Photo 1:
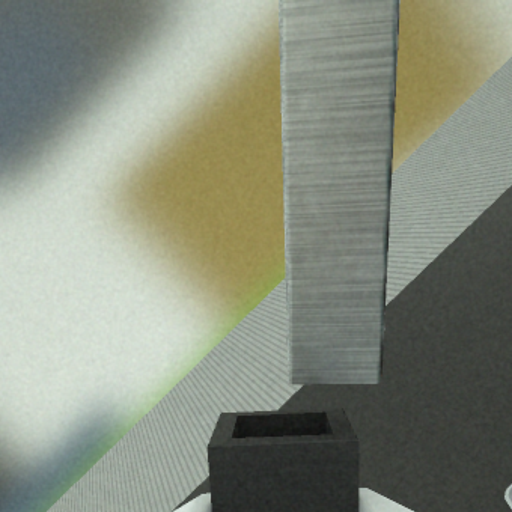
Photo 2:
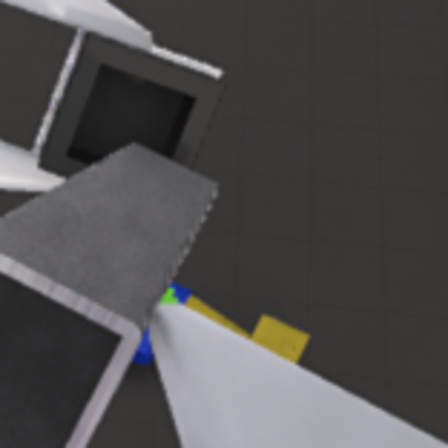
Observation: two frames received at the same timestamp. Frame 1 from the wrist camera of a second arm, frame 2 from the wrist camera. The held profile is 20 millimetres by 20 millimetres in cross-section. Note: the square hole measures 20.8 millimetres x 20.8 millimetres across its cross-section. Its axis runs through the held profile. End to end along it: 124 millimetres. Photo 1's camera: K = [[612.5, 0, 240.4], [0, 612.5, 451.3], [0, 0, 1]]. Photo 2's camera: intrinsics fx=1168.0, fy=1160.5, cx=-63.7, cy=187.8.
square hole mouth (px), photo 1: [281, 424]
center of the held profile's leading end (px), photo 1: [334, 368]
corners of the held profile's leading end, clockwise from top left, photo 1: [292, 354], [376, 353], [382, 383], [287, 384]
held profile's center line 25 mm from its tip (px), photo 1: [335, 254]
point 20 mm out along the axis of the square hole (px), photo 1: [277, 332]
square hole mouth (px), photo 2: [130, 127]
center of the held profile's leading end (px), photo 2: [153, 207]
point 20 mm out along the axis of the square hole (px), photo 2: [136, 140]
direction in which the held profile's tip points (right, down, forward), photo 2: [0.29, -0.11, 0.95]
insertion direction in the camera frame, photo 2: [0.11, -0.18, 0.98]
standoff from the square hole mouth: 11 mm
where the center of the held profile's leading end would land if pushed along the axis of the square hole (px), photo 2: [149, 197]
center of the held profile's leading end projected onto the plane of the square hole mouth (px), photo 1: [335, 413]
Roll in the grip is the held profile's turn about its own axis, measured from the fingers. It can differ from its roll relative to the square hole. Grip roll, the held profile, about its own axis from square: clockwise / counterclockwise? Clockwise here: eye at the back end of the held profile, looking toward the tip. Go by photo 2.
clockwise
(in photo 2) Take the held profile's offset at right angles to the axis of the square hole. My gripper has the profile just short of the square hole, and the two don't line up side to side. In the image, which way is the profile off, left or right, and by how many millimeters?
Right, 4 mm
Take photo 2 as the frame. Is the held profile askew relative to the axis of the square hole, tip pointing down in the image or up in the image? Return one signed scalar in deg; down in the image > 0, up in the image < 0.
3
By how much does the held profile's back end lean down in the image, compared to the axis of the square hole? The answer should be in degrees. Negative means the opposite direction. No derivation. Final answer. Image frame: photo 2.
-3
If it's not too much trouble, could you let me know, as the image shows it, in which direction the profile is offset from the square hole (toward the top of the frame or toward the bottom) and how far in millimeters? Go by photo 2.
Toward the bottom of the frame, 15 mm
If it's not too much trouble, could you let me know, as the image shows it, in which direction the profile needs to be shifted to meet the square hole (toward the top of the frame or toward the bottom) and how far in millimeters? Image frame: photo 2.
Toward the top of the frame, 15 mm
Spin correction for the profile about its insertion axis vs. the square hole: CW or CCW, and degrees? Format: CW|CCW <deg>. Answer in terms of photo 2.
CCW 5
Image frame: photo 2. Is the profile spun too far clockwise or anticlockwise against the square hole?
clockwise
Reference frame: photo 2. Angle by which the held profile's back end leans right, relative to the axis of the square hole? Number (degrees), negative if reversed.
-11
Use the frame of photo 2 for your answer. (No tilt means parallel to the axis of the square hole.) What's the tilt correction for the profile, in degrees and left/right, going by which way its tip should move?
11° left
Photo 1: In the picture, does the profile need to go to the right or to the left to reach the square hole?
It needs to go to the left.
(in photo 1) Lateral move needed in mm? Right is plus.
-12 mm
